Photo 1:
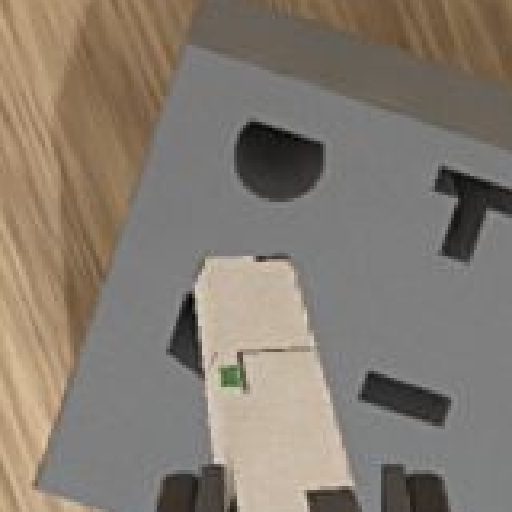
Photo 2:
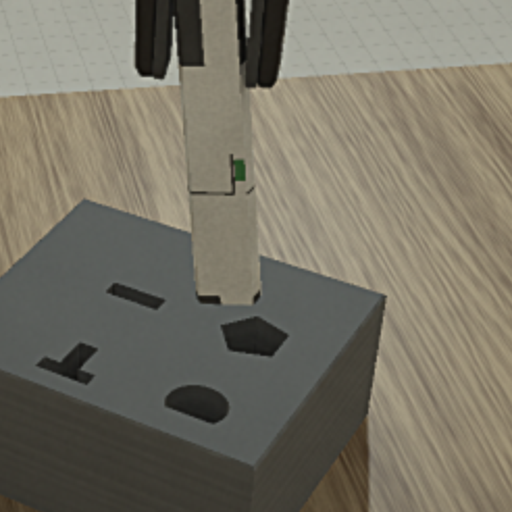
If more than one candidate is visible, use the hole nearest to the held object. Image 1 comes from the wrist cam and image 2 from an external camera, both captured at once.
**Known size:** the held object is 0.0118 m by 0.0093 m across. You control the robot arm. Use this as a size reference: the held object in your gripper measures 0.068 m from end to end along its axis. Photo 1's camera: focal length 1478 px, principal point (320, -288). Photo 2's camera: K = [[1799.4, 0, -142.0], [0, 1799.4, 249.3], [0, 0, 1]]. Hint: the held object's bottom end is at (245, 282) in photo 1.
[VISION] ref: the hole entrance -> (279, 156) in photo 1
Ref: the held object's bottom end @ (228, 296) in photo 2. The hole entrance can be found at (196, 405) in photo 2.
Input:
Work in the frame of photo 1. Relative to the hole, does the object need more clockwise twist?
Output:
Yes.
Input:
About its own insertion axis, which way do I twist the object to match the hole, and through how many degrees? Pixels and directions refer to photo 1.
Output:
Clockwise, through 19 degrees.
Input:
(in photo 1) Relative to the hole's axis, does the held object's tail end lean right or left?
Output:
Right
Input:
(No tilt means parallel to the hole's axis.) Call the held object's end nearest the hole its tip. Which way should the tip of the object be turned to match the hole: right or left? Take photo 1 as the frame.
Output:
Right
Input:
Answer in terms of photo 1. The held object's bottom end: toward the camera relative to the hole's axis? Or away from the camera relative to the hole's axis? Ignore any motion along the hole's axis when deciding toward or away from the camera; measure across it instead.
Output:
Away
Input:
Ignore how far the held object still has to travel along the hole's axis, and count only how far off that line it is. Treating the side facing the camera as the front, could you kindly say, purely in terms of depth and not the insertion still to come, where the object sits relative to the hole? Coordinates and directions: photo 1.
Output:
Behind it
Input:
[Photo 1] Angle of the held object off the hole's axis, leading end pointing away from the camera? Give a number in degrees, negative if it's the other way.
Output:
+1
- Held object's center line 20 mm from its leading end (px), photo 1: (260, 362)
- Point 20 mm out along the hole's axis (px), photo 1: (274, 214)
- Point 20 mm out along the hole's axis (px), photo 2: (204, 319)
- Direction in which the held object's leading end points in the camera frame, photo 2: [0.16, 0.83, 0.53]
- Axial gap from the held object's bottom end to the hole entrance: 20.2 mm
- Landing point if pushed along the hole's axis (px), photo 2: (220, 381)
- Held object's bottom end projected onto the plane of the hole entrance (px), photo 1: (253, 217)
